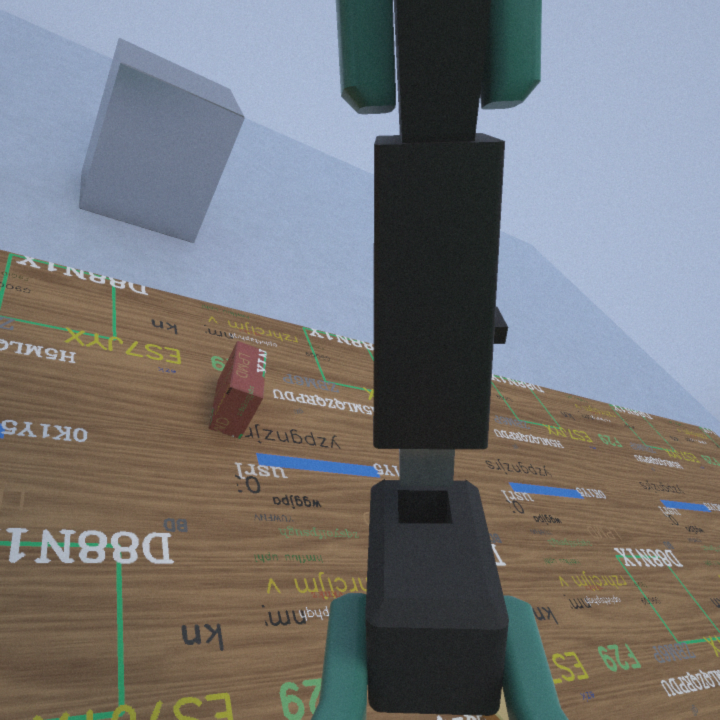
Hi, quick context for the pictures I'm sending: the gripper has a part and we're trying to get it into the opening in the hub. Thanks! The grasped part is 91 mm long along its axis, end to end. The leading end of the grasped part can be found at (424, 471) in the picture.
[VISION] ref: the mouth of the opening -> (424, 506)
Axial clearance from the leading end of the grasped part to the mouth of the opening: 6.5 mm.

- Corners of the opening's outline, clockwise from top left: (397, 490), (447, 490), (452, 523), (398, 523)
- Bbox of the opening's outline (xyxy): [397, 490, 452, 523]
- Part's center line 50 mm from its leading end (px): (434, 116)
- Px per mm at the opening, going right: 6.4
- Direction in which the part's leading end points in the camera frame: [0.03, 0.91, 0.41]
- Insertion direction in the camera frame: [0.03, 0.91, 0.41]
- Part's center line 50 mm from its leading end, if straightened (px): (431, 116)
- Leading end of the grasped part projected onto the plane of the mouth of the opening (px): (423, 506)
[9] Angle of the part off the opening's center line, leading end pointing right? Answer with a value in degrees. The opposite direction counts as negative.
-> 0
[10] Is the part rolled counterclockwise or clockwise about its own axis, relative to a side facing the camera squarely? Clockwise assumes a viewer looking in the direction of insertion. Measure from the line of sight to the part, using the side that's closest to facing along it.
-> Counterclockwise
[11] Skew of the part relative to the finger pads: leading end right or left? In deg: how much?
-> 0 deg
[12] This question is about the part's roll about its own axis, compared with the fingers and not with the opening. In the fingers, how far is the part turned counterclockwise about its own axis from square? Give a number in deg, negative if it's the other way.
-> -10
